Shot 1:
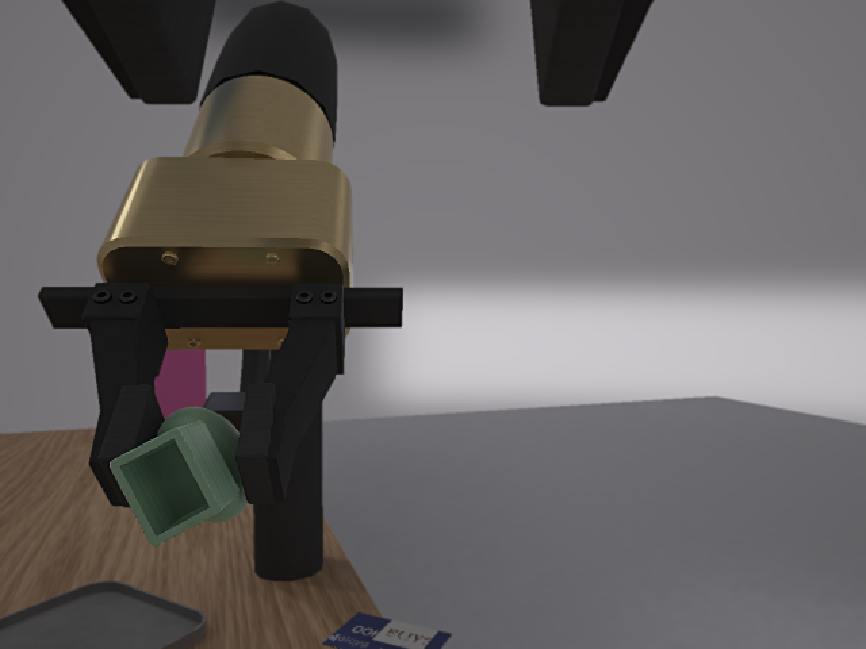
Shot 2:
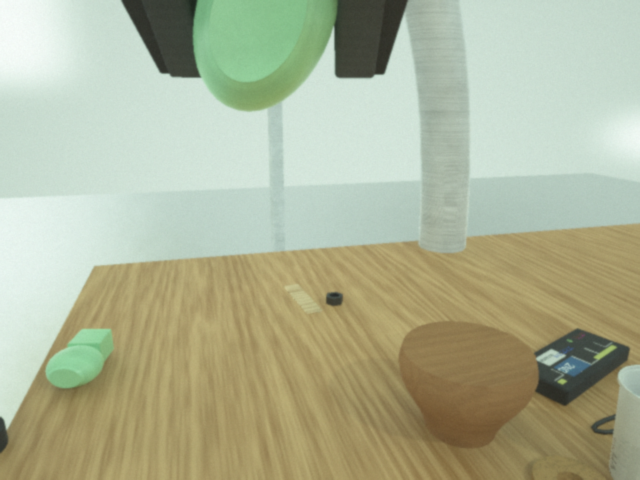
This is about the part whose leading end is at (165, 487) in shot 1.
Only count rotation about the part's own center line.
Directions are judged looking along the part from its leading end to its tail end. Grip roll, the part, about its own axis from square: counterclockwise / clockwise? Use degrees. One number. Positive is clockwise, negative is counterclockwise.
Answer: -27
